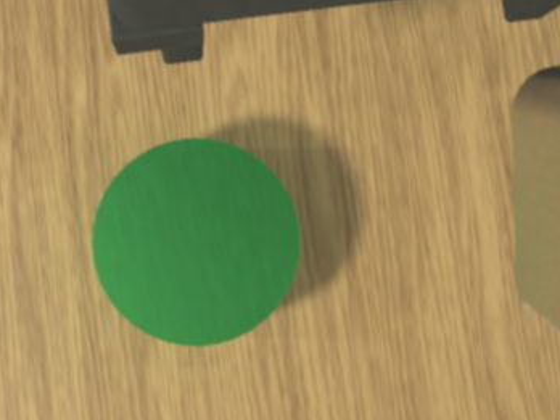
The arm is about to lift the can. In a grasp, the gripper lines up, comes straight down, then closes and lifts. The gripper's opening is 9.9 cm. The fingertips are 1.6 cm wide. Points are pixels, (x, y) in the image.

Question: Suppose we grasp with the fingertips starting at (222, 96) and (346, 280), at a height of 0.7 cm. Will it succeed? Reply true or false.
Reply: false
